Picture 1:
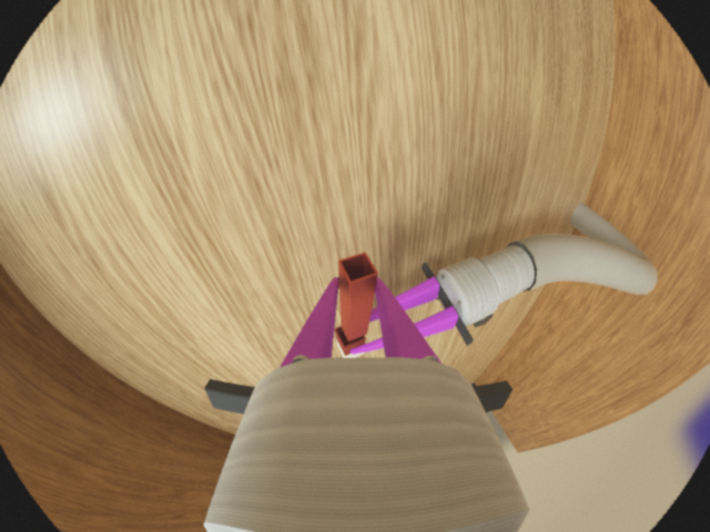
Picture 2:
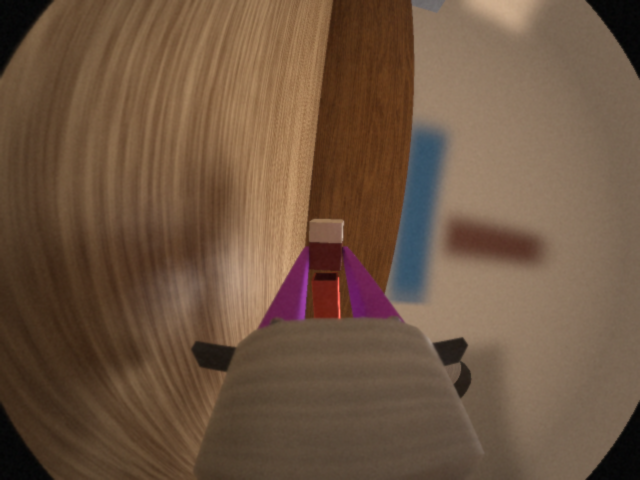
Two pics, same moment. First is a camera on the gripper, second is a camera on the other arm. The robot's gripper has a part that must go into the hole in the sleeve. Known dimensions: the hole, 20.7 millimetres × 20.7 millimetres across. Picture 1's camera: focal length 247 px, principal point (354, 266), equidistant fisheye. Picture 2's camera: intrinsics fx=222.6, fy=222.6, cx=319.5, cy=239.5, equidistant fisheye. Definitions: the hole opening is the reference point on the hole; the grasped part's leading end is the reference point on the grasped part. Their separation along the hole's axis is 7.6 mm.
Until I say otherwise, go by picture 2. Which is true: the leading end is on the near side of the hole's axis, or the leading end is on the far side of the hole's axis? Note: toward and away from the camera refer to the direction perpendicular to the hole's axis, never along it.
Near side
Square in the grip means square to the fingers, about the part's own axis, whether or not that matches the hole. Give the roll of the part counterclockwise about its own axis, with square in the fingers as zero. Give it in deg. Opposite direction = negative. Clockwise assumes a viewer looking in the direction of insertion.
24
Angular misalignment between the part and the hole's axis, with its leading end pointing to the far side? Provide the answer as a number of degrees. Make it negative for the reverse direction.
1
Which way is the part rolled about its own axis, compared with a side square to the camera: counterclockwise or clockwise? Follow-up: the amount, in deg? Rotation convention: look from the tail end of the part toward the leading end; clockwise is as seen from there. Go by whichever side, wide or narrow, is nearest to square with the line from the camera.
Counterclockwise, 5°
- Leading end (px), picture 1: (354, 328)
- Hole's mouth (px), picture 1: (350, 333)
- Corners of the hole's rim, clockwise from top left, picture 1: (336, 329), (355, 321), (364, 338), (344, 346)
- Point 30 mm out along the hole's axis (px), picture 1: (348, 318)
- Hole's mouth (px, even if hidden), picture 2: (326, 265)
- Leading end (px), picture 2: (325, 276)
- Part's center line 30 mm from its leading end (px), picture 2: (327, 310)
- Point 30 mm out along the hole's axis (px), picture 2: (325, 299)
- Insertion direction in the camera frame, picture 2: [0.02, -0.98, -0.19]
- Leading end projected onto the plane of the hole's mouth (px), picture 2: (325, 267)
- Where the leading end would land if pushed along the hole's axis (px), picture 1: (354, 332)
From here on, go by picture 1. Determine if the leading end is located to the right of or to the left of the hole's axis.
Right
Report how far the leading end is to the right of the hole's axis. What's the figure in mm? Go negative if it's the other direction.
4
